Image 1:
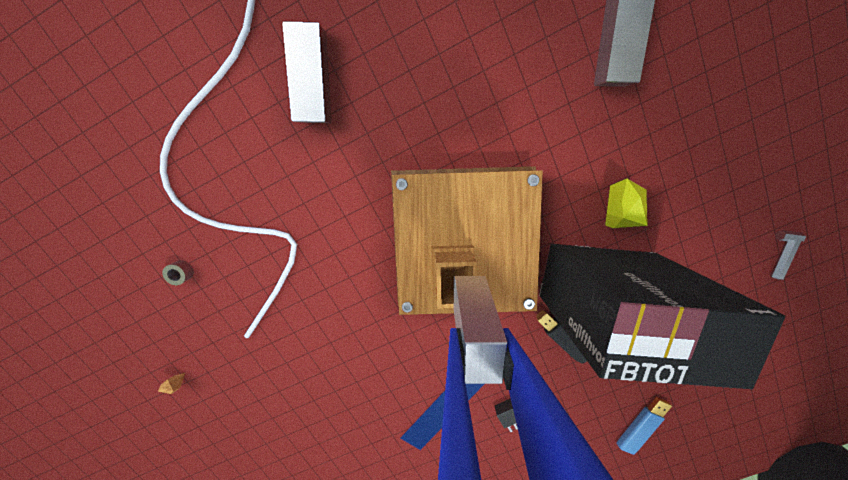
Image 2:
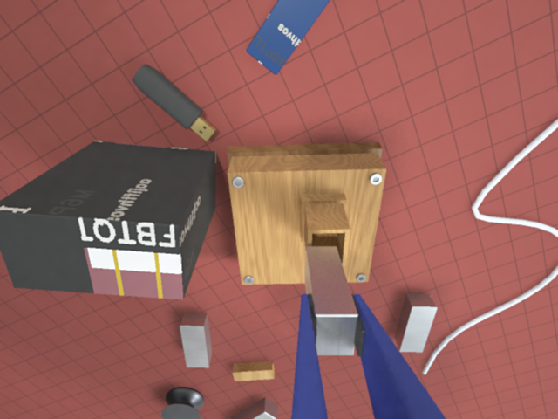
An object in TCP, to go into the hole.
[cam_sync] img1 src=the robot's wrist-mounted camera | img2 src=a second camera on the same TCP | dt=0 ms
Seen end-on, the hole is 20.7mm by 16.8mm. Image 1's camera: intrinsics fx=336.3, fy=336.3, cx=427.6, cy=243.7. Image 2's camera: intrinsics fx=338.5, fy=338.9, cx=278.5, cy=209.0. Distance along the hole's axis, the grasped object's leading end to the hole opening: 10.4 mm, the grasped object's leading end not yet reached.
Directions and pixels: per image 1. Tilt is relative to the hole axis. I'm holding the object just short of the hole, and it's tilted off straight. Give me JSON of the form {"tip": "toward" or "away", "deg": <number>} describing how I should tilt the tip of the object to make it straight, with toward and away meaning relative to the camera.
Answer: {"tip": "away", "deg": 10.4}

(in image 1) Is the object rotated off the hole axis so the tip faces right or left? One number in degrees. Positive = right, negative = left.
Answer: 3.3

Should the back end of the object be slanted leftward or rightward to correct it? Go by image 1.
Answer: It should be slanted rightward.

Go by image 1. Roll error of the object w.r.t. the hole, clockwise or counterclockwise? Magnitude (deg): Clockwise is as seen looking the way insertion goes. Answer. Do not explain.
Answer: Clockwise, 1.7 degrees

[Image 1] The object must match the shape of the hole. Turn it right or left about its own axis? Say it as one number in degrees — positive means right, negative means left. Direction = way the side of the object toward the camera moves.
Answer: -1.7

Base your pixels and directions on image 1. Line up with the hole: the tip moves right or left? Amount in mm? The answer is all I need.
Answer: Left, 5 mm

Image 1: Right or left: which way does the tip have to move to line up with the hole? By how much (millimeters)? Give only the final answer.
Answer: Left, 5 mm
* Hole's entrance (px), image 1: (456, 285)
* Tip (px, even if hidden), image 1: (468, 292)
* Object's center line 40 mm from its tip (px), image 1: (480, 346)
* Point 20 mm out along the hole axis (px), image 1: (460, 299)
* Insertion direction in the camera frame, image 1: [0.00, -0.21, 0.98]
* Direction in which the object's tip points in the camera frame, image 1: [0.00, -0.39, 0.92]
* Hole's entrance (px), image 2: (327, 248)
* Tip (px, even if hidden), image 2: (319, 262)
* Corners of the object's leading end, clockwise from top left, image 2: (306, 246), (335, 246), (332, 277), (305, 277)
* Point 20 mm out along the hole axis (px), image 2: (332, 276)
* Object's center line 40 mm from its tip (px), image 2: (331, 317)
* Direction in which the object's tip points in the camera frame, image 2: [0.00, -0.39, 0.92]
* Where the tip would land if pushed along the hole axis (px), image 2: (317, 248)
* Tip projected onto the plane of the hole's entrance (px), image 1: (466, 285)
